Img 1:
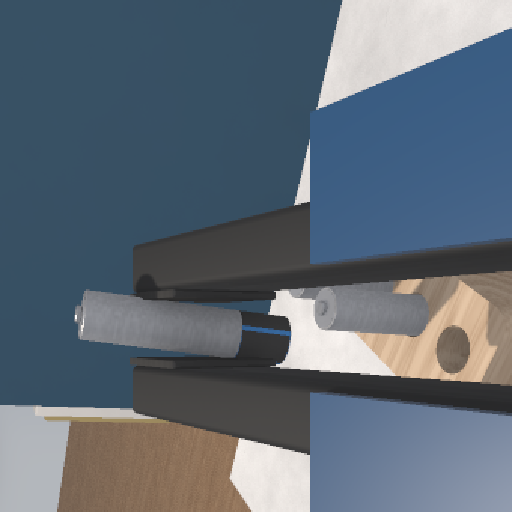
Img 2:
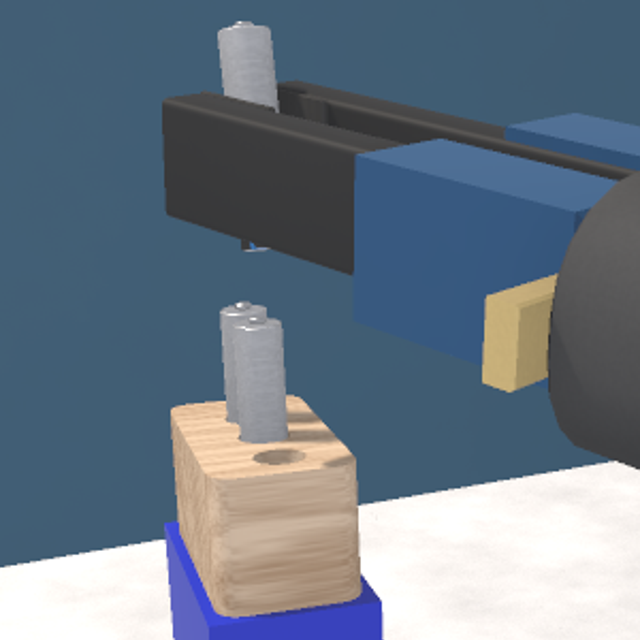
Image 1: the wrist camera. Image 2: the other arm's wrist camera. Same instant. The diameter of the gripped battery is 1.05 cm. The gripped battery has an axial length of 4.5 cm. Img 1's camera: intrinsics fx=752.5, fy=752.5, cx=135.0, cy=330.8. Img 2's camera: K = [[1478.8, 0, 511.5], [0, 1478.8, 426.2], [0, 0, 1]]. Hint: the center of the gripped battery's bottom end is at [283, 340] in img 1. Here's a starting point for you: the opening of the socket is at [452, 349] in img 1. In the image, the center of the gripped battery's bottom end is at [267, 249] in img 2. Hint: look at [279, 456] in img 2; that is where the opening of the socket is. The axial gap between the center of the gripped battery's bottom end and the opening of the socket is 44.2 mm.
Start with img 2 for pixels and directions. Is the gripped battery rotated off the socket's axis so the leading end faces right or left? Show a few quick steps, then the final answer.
Leading end at [267, 249]
30 mm back along its center line: [251, 100]
If it were straight, that would be at [259, 98]
The difference has a component of 8.0 px left
At about 5.07 px/mm, that's 8.0 / 5.07 = 1.6 mm
Its back end leans asin(1.6 / 30) = 3° that way, so its leading end points right
=> right
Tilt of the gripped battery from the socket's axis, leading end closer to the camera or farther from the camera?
closer
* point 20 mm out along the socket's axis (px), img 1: [378, 345]
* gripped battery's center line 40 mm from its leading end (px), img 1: [100, 316]
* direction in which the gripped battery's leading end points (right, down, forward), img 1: [0.98, 0.13, 0.13]
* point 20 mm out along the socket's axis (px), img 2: [274, 364]
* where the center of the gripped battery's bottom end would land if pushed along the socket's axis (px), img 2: [279, 457]
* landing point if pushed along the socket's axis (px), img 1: [453, 350]
